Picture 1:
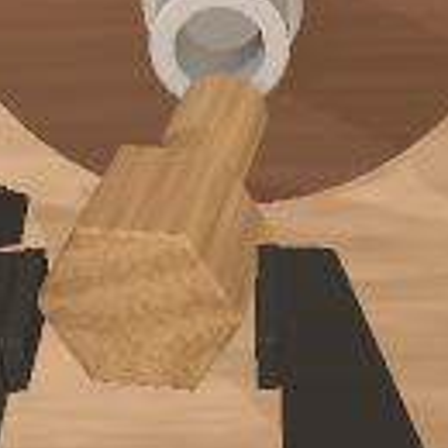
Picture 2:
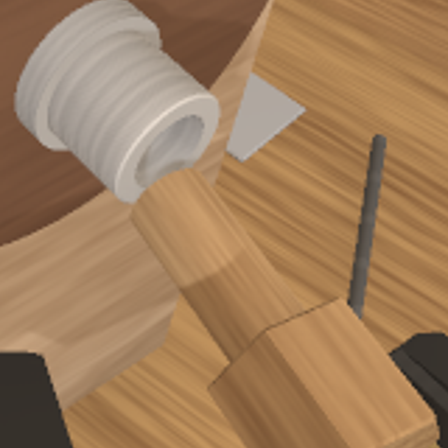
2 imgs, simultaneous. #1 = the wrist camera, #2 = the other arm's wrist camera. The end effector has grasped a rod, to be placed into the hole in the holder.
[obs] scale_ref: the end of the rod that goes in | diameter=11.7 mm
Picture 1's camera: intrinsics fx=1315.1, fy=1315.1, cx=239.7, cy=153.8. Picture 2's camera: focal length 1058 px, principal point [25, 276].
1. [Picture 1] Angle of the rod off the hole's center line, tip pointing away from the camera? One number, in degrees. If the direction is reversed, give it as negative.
-2
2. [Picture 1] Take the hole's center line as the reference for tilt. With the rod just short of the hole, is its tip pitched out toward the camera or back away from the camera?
Out toward the camera
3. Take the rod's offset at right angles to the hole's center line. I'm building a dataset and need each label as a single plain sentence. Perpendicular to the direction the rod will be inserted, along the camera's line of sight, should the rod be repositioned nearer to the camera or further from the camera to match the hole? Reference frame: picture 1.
It should be repositioned nearer to the camera.
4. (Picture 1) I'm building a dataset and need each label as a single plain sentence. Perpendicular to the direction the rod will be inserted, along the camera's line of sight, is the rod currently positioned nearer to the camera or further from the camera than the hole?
It is positioned further from the camera.
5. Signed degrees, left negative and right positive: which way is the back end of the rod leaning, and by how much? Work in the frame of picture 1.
-10°
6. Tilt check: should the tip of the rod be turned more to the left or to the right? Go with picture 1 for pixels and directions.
left
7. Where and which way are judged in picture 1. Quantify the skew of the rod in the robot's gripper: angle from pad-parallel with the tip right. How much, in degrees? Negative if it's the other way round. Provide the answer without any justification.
+10
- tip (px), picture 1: [223, 112]
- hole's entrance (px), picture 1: [219, 49]
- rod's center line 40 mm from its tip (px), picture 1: [149, 282]
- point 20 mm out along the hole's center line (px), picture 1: [214, 118]
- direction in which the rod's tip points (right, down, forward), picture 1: [0.19, -0.48, 0.86]
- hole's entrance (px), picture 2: [169, 152]
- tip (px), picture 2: [167, 198]
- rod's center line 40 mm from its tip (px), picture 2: [339, 435]
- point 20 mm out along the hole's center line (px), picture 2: [276, 251]
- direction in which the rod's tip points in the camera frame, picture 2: [-0.46, -0.75, 0.48]
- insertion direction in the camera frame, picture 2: [-0.60, -0.67, 0.43]
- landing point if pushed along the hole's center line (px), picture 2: [160, 192]
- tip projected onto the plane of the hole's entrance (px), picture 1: [224, 108]
